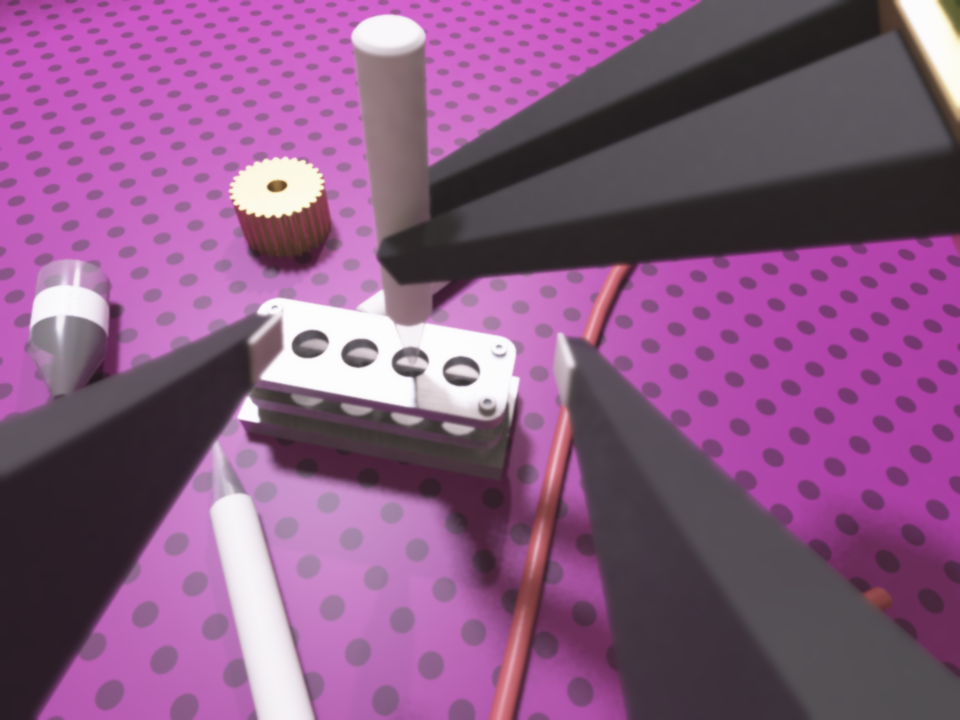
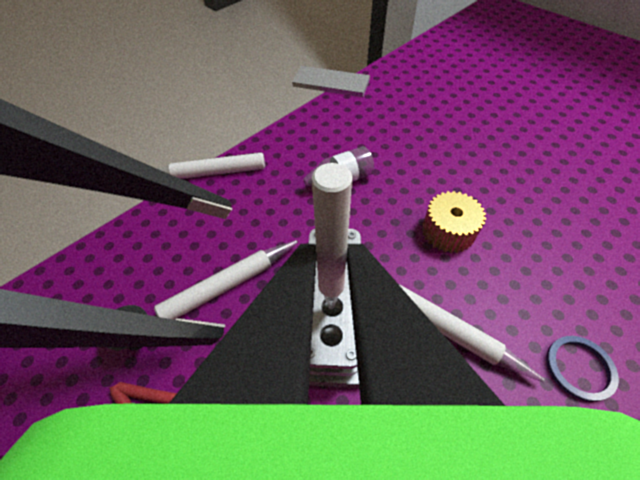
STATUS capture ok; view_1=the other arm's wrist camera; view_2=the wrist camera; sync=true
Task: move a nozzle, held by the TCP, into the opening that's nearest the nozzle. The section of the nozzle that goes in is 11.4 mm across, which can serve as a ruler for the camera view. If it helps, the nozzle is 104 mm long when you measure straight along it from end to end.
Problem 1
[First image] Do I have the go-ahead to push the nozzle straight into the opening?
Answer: Not yet. Shift the nozzle 0.8 mm left and 0.9 mm away from the camera. Then guide it straight in.
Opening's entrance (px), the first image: [410, 361]
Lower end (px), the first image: [412, 361]
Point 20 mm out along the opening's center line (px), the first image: [407, 322]
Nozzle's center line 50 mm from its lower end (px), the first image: [404, 246]
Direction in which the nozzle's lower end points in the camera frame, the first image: [-0.03, 0.58, 0.81]
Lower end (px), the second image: [331, 307]
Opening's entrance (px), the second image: [332, 306]
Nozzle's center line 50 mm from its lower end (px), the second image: [331, 260]
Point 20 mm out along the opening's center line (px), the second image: [332, 290]
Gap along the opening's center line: 1.1 mm
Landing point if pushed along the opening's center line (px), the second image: [331, 308]
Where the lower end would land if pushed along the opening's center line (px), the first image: [412, 364]
